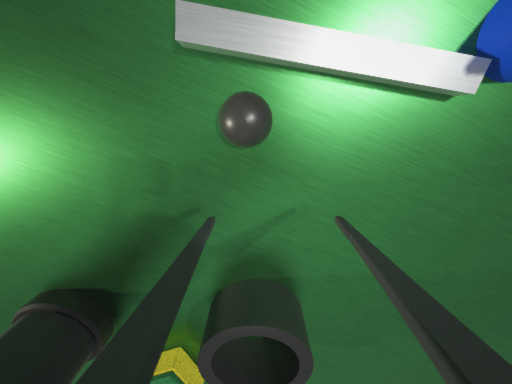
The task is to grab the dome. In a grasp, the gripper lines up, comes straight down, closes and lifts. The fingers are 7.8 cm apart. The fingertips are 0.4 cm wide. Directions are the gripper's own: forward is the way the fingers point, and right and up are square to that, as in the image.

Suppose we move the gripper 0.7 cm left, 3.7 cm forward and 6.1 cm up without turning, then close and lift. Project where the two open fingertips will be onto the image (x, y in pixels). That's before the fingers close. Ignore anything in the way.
(209, 118) and (318, 117)

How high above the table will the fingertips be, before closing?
0.3 cm

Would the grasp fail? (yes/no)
no

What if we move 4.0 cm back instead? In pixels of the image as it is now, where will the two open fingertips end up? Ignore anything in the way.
(198, 258) and (364, 258)

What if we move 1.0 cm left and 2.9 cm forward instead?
(210, 201) and (309, 201)

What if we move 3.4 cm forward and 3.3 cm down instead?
(226, 233) and (316, 233)

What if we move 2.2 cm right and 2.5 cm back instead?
(246, 240) and (392, 240)

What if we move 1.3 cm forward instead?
(219, 210) and (328, 209)

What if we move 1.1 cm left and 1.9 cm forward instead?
(205, 206) and (310, 206)

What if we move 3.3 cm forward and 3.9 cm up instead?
(220, 151) and (325, 150)

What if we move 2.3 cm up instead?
(212, 185) and (339, 184)
